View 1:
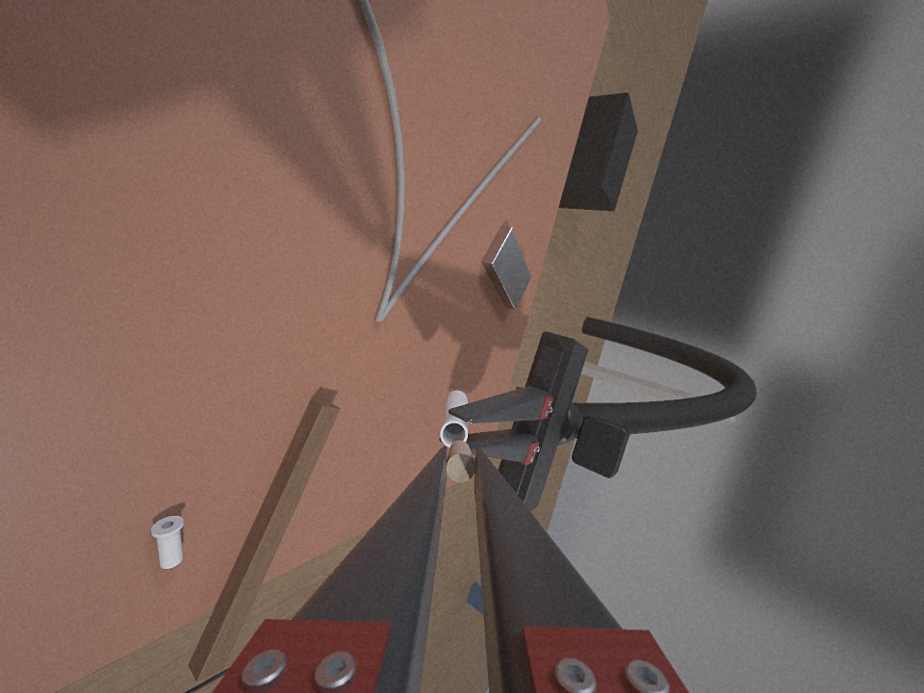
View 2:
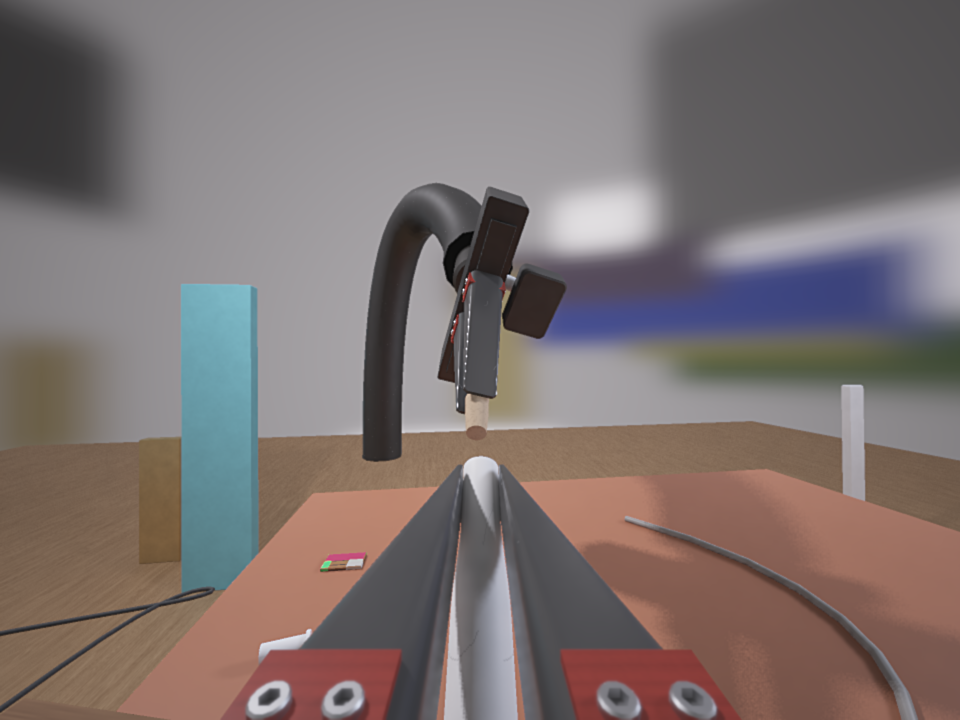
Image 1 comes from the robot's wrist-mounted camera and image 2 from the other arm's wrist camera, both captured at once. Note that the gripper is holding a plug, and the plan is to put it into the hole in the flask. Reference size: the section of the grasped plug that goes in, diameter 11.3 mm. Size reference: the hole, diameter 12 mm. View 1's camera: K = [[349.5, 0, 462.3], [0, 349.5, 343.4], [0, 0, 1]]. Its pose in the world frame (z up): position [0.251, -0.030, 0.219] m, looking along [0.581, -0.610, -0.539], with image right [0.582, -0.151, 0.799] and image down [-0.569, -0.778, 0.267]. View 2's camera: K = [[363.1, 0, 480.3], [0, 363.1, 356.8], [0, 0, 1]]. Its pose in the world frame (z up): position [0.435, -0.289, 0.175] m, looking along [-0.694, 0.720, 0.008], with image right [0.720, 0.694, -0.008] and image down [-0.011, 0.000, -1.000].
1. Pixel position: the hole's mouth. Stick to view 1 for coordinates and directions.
(454, 434)
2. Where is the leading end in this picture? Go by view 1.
(459, 450)
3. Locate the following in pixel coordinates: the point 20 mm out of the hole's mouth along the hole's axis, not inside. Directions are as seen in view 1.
(453, 445)
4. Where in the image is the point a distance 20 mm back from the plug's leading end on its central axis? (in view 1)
(460, 465)
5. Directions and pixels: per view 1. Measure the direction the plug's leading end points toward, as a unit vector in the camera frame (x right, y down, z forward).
[-0.03, 0.00, 1.00]
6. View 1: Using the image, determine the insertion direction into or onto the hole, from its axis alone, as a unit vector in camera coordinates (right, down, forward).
[0.00, 0.00, 1.00]
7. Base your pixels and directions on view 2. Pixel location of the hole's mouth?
(480, 468)
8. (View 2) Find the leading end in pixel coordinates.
(476, 433)
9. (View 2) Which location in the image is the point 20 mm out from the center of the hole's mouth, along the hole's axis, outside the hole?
(480, 434)
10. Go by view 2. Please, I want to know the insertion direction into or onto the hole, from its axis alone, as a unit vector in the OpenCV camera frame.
[0.00, 0.54, -0.84]
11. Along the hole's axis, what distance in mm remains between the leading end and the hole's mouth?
17.3 mm
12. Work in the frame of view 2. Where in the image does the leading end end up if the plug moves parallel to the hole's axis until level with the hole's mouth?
(475, 462)
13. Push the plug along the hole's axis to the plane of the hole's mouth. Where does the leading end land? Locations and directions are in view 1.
(459, 440)
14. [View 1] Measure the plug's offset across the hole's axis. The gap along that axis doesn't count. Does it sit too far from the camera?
Yes.
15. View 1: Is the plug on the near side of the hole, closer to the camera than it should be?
No
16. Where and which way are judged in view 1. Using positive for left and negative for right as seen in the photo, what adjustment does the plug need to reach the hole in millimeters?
+3.2 mm
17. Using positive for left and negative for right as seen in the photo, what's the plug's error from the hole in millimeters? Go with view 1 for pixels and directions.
-3.2 mm
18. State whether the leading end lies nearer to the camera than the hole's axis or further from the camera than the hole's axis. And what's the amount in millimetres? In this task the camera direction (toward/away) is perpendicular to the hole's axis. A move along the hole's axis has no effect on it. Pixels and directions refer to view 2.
Nearer, 3.8 mm
